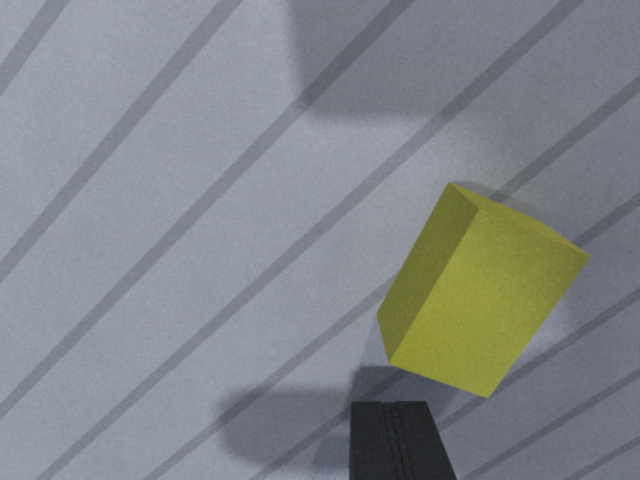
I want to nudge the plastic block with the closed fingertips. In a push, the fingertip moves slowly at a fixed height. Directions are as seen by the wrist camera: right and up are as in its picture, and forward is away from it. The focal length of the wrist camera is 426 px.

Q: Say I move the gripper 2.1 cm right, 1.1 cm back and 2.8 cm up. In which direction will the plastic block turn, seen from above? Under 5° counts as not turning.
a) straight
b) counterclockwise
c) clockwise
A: b

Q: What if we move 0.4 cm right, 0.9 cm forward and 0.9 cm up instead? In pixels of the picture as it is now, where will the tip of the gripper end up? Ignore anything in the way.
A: (395, 390)
